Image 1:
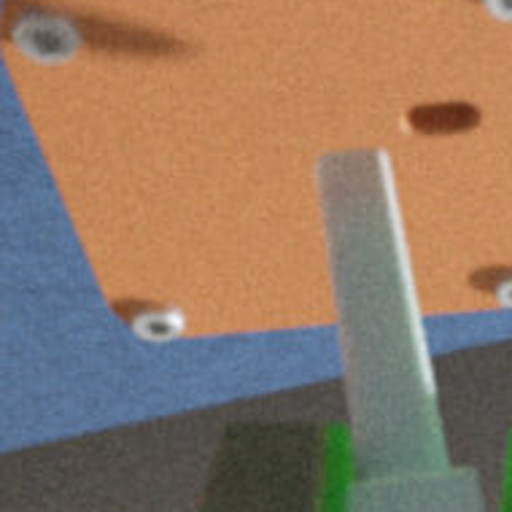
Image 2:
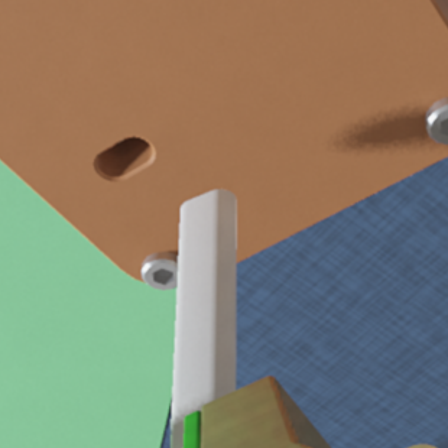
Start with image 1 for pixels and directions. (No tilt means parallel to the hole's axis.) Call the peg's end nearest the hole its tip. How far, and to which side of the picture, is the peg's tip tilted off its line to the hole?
5° to the left
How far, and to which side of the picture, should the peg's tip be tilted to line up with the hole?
5° to the right
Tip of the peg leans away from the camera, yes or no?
Yes
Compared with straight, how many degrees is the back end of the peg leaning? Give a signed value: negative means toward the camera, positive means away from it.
-7°
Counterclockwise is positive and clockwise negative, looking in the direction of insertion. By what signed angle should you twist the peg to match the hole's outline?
+3°
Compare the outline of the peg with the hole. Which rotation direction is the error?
Clockwise
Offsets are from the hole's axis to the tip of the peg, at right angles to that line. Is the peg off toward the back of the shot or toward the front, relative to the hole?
Toward the front
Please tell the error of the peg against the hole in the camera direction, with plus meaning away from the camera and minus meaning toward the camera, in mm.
-5.3 mm
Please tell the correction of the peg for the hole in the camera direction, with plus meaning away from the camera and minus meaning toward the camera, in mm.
+5.3 mm
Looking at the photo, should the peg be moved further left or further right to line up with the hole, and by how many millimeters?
Further right, 9.4 mm
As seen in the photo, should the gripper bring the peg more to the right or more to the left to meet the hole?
It should bring it more to the right.
